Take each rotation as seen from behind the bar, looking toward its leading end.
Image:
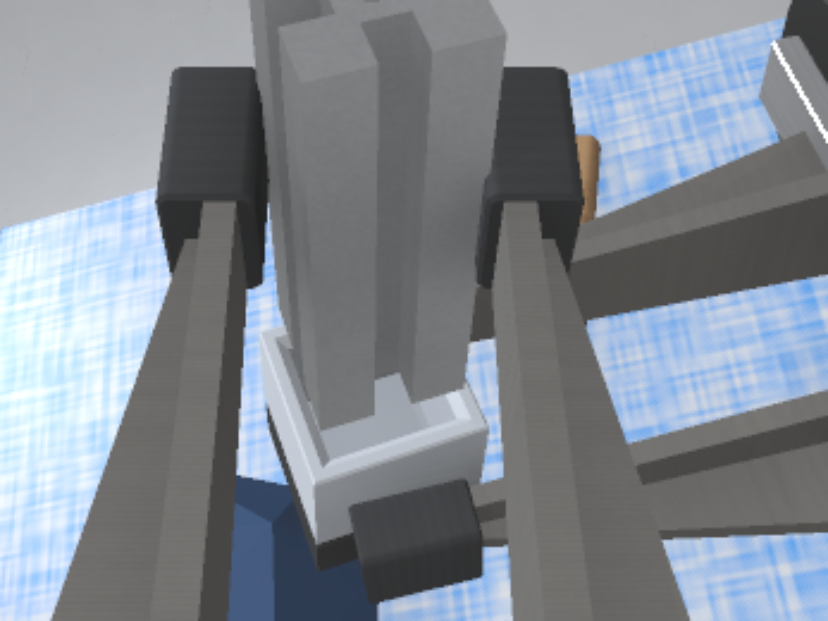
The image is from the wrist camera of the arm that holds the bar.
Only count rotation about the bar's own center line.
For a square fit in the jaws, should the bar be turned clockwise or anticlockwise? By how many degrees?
Clockwise, 18°
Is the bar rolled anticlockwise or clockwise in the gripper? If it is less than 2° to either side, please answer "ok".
Anticlockwise
